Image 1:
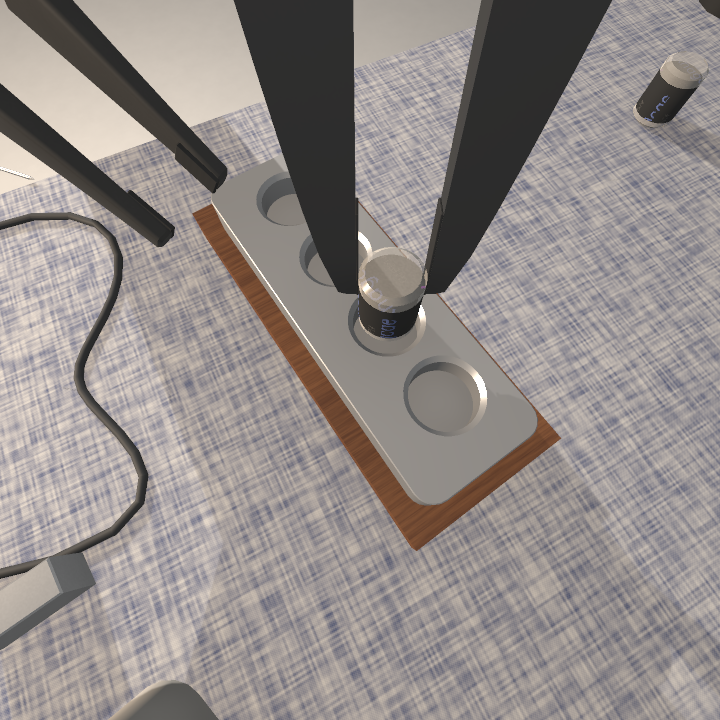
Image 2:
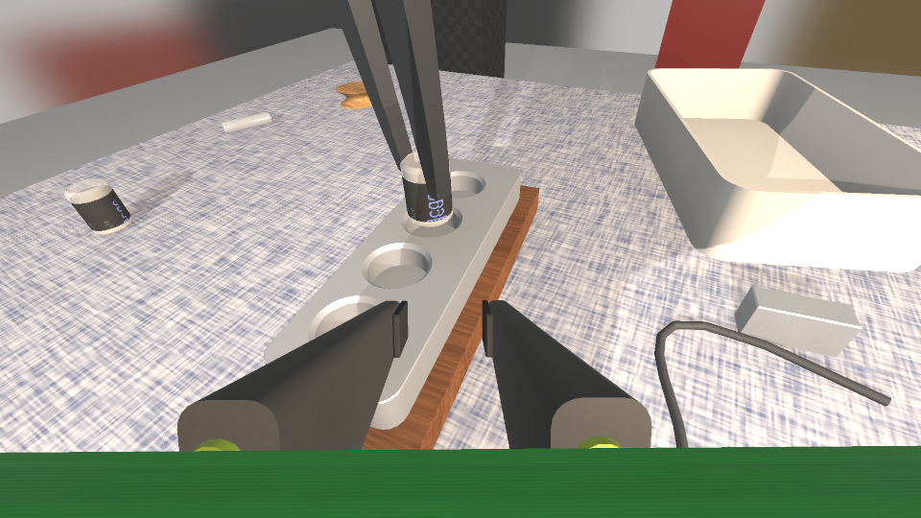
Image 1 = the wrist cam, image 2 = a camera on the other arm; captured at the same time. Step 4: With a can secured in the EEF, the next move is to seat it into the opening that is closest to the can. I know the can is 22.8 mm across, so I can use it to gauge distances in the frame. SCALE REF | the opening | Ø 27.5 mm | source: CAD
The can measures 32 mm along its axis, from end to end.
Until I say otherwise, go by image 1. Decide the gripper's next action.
It's lined up and straight, so slide it straight in.
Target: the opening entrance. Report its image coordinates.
(386, 320)
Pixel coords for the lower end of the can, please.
(387, 317)
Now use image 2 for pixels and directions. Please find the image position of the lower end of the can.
(430, 216)
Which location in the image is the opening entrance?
(431, 219)
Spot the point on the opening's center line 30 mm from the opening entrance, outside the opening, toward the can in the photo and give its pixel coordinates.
(426, 165)
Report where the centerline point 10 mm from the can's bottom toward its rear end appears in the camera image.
(428, 200)
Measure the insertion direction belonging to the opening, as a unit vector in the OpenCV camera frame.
[0.04, 0.76, 0.65]
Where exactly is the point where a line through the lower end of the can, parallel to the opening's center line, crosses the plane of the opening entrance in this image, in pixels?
(431, 219)
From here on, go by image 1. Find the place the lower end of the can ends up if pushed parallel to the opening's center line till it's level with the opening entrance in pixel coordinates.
(386, 318)
